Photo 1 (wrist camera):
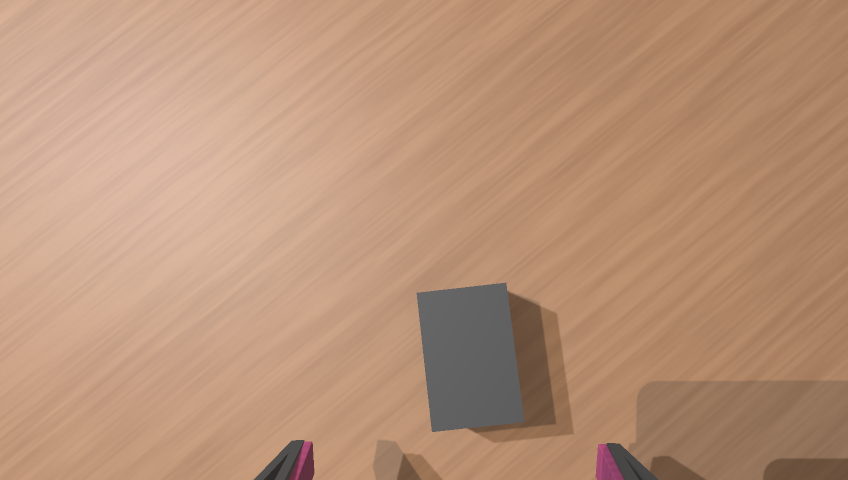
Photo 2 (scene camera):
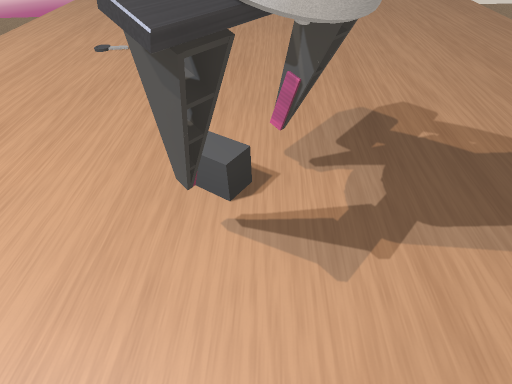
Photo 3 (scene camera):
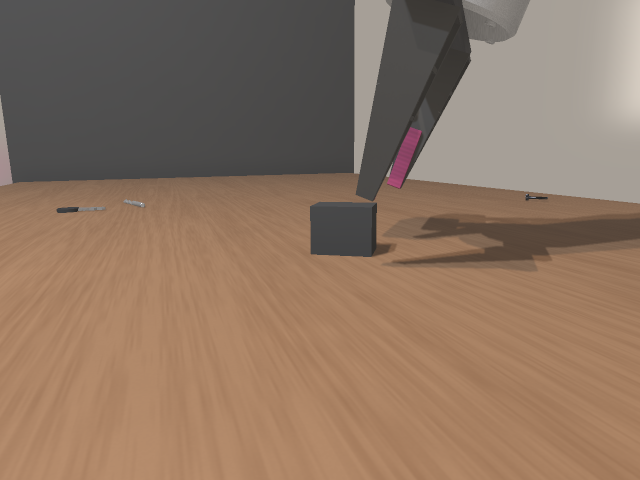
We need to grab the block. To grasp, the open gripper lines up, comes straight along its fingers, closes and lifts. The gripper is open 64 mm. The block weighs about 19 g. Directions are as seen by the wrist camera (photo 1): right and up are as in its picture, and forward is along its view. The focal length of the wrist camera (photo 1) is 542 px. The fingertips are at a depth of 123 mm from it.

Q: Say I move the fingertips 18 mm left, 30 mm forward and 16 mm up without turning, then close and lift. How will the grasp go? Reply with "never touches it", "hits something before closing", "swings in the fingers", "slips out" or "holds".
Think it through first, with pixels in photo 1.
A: Open fingertips: (271, 358) and (497, 359)
Their height above the table: 8 mm
Way in: a finger hits the block at (514, 413).
Answer: hits something before closing
